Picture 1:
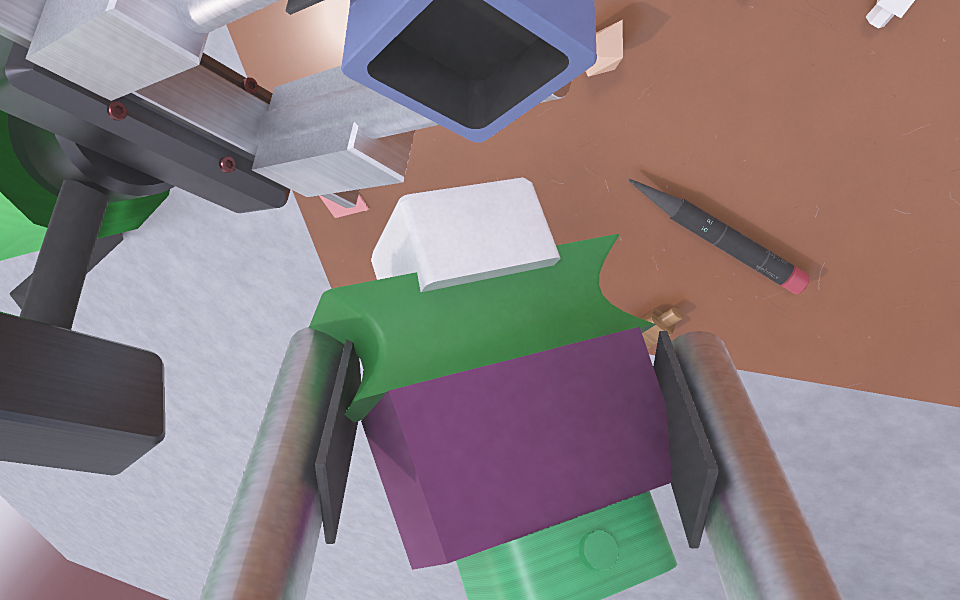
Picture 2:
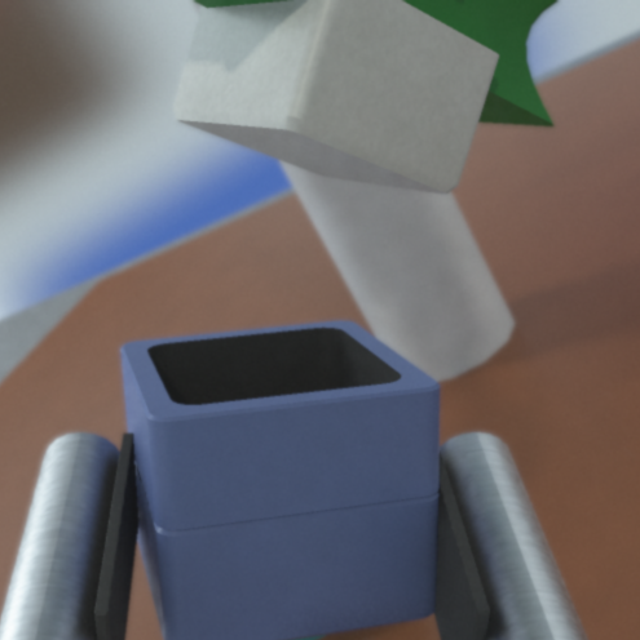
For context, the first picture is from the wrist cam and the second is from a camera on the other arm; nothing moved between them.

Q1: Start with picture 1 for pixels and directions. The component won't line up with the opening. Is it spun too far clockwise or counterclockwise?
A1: It's spun 20.9° too far counterclockwise.

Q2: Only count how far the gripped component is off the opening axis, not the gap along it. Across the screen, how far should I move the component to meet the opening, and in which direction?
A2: 2.2 mm to the right

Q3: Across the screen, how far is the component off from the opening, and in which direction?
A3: 2.2 mm to the left

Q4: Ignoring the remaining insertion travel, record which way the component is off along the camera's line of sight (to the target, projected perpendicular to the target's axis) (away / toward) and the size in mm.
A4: Away, 9.5 mm

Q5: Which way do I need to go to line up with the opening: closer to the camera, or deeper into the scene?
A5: Closer to the camera.

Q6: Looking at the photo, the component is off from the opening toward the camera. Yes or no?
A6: No

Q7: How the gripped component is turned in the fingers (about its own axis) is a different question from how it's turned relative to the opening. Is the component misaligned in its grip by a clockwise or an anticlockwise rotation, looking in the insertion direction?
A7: Clockwise

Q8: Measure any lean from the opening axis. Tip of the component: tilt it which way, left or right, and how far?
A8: 20.4° to the right

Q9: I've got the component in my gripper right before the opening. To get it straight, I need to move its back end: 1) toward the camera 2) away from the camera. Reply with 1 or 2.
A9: 1

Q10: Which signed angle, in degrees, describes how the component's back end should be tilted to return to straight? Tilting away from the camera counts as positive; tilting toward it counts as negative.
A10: -7.8°
